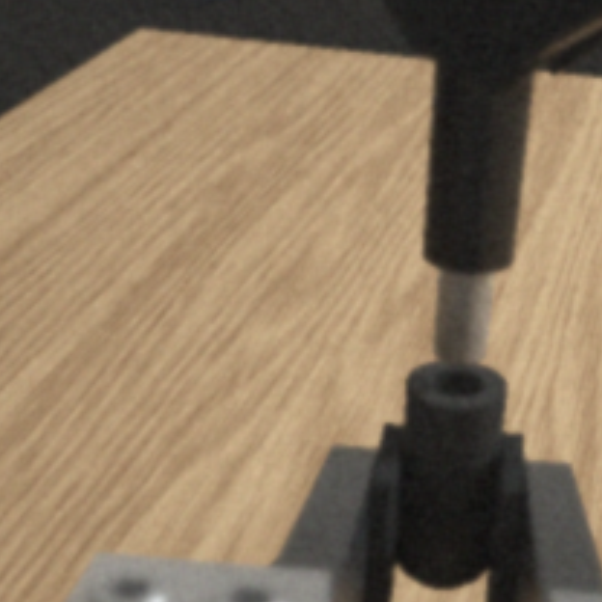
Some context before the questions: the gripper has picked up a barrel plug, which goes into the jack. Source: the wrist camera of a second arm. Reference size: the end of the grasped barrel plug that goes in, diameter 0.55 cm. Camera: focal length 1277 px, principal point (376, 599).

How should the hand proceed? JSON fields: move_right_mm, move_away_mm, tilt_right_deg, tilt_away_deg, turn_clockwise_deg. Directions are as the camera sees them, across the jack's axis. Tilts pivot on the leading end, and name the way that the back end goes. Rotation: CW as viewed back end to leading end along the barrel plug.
{"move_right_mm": 0.0, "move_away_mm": 0.0, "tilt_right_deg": 0, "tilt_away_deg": 0, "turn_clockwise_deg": 0}
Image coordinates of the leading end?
(458, 358)
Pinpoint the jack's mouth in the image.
(457, 383)
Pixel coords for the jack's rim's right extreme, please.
(485, 385)
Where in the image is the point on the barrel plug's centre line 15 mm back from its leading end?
(471, 215)
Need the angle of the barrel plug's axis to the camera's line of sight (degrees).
63
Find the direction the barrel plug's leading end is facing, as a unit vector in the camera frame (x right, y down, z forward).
[-0.04, 0.78, 0.62]
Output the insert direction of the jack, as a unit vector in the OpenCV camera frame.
[-0.04, 0.79, 0.61]
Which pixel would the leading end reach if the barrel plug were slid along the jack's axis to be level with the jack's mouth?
(456, 383)
